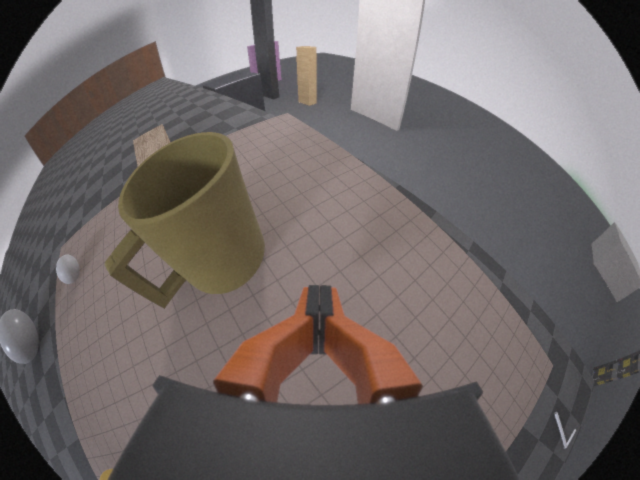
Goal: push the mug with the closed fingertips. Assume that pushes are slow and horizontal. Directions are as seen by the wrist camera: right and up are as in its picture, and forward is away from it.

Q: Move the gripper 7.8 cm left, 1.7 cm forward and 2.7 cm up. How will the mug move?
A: It slides, and turns clockwise by about 10° (seen from above).

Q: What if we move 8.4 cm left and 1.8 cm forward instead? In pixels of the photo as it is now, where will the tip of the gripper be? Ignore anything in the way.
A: (198, 290)

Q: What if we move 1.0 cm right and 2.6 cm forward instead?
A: (335, 293)

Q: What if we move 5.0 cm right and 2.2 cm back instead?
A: (422, 312)

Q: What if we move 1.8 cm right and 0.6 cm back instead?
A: (354, 307)

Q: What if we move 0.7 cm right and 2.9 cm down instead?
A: (331, 350)

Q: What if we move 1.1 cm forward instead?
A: (319, 299)
